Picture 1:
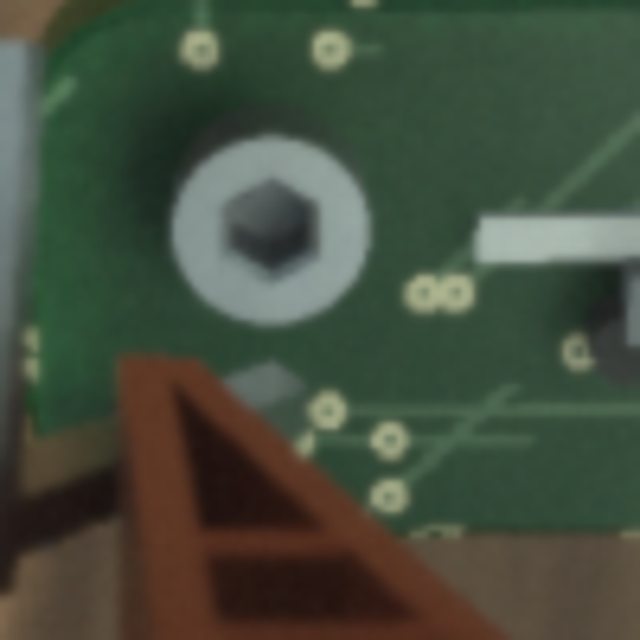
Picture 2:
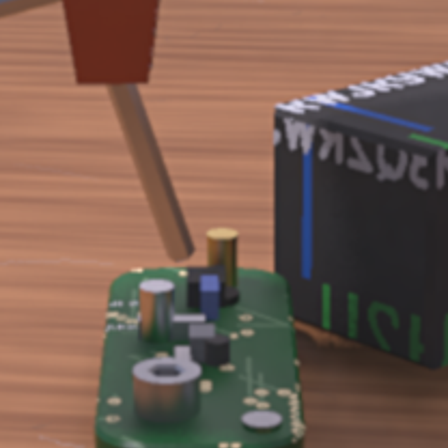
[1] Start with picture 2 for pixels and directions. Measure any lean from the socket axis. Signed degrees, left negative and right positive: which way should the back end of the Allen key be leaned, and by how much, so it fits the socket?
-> +16.6°
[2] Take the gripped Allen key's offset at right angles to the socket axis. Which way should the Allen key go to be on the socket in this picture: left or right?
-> left
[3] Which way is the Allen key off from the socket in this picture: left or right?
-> right
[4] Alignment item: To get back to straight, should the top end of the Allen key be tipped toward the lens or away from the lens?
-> The top end should be tipped 13.9° away from the lens.
